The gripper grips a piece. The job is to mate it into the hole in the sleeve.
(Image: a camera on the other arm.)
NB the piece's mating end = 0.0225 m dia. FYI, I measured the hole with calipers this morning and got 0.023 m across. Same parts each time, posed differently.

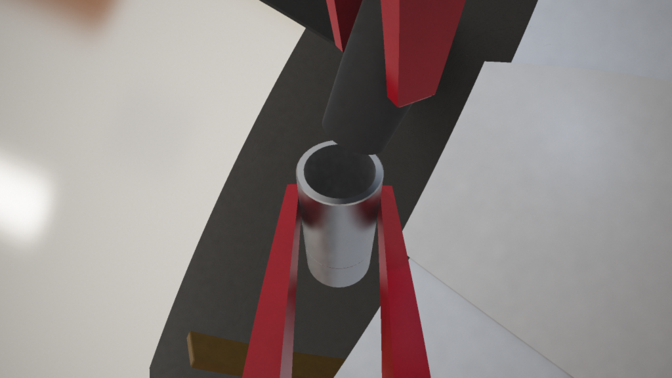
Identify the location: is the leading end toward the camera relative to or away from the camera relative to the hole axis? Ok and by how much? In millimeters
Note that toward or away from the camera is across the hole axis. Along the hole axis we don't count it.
away, 2.4 mm

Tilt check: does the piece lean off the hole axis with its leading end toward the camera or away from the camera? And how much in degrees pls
toward, 9°

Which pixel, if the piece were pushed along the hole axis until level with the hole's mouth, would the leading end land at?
[353, 164]

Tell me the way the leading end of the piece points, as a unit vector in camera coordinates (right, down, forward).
[-0.33, 0.69, 0.64]

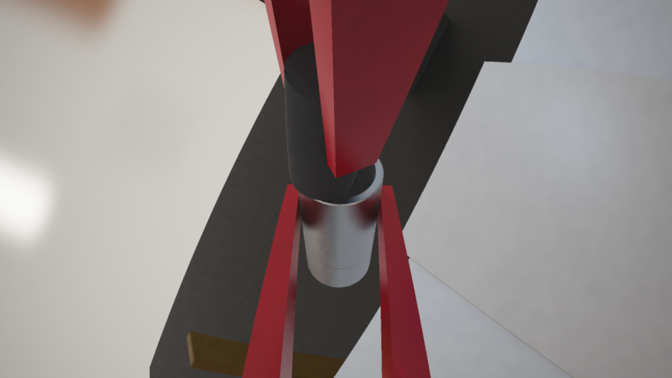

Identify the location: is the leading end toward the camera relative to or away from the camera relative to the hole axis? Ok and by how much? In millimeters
toward, 2.5 mm

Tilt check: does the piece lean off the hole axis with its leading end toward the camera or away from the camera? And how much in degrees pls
away, 6°

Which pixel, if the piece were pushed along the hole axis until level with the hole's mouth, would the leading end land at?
[322, 176]

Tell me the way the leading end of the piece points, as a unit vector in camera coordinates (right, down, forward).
[-0.11, 0.54, 0.83]

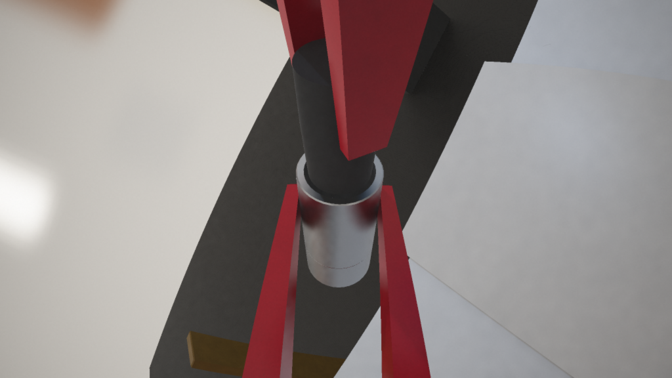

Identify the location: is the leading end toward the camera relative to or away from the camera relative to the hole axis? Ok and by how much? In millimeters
0.0 mm

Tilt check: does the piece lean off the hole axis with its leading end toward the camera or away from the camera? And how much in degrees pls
0°

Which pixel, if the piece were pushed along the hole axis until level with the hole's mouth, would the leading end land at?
[339, 169]

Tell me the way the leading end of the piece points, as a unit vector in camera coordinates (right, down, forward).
[0.00, 0.62, 0.78]

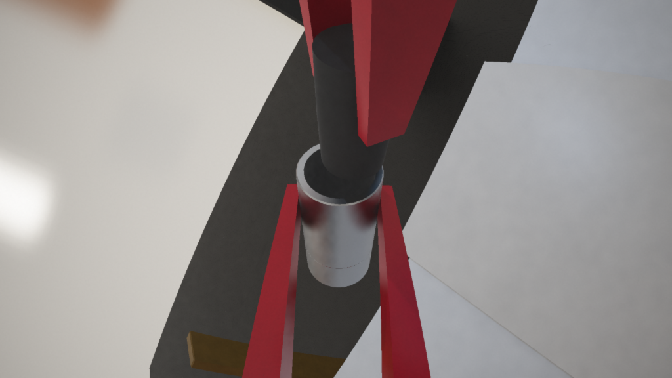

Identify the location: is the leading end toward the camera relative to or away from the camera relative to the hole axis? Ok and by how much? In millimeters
away, 3.9 mm

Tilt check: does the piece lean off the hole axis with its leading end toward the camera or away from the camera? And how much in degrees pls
away, 2°

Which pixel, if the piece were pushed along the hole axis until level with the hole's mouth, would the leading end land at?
[352, 161]

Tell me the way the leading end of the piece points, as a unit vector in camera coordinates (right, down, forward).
[-0.02, 0.59, 0.80]

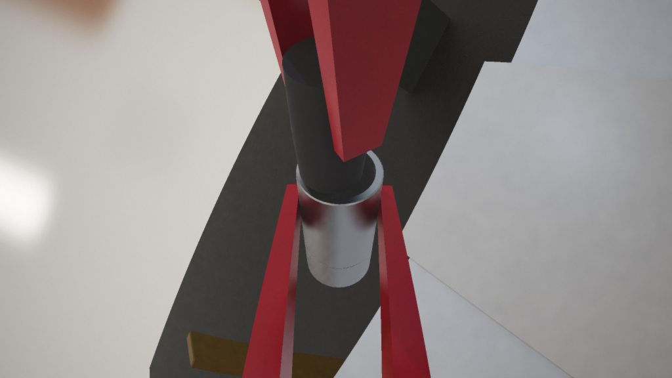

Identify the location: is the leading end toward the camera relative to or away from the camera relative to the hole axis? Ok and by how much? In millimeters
0.0 mm

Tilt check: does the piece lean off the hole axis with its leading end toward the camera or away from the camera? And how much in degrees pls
away, 2°

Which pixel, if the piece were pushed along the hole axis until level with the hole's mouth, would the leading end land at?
[331, 169]

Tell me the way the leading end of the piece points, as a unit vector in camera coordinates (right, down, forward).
[-0.02, 0.60, 0.80]

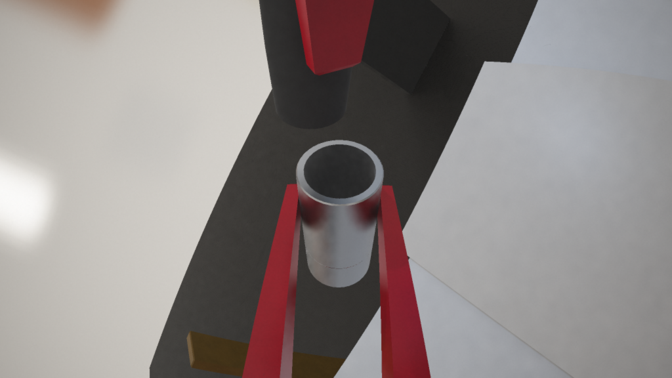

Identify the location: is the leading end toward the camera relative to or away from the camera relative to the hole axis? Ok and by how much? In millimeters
away, 4.9 mm

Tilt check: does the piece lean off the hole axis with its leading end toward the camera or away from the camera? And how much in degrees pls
away, 1°

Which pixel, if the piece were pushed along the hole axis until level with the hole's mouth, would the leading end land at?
[314, 159]

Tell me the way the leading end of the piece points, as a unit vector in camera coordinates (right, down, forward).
[-0.03, 0.61, 0.79]
